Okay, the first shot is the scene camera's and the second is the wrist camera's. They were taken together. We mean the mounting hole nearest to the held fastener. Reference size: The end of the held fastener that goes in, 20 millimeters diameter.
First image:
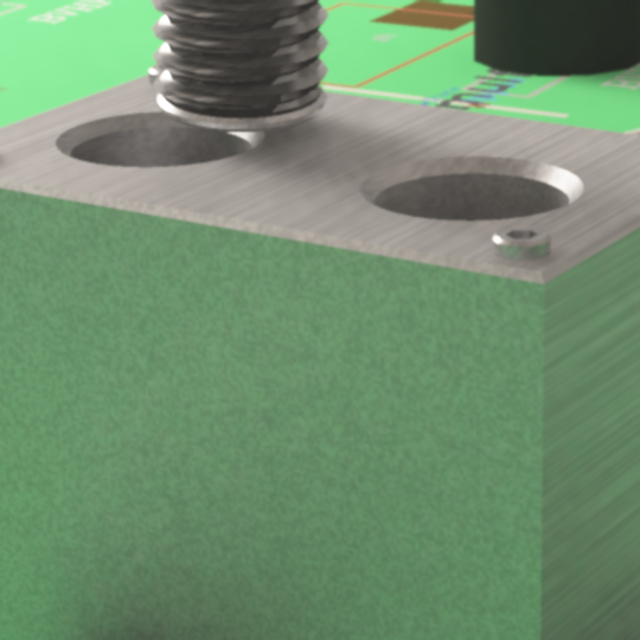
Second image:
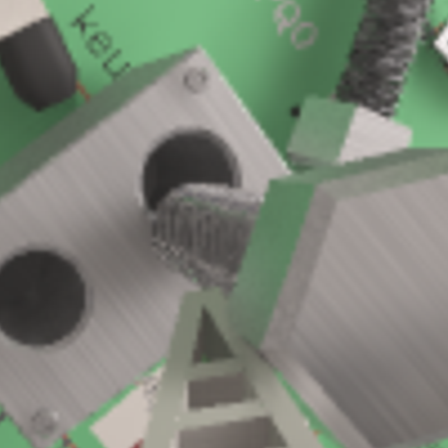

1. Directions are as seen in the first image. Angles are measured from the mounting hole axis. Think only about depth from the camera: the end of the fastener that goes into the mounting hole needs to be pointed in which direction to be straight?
Toward the camera

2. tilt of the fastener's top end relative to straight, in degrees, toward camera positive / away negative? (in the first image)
+4.3°

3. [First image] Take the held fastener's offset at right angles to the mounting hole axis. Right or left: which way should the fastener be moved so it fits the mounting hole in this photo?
left

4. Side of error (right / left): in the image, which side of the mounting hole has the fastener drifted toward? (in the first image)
Right

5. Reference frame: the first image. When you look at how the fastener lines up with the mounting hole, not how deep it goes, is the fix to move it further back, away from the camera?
No

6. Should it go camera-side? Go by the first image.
Yes.

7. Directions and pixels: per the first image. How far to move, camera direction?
3.4 mm toward the camera.
